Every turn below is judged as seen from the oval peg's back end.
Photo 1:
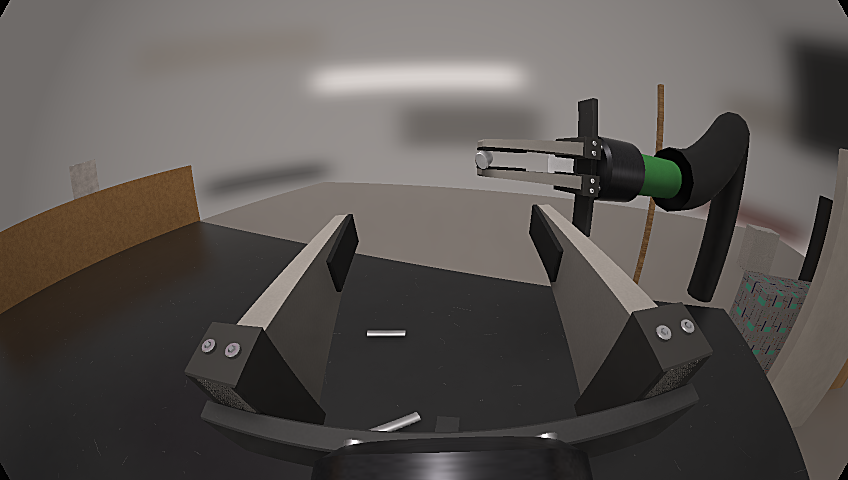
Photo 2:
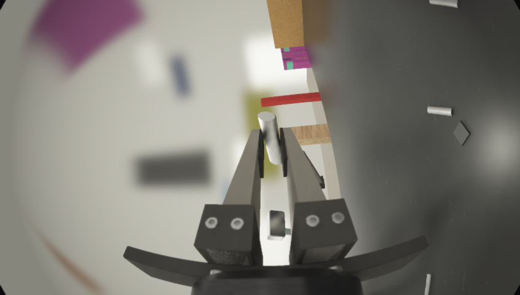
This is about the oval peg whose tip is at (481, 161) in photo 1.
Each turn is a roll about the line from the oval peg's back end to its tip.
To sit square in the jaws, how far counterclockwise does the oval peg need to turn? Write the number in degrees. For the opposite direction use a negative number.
26.4

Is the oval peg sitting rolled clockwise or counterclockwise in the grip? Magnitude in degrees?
Clockwise, 26.4°
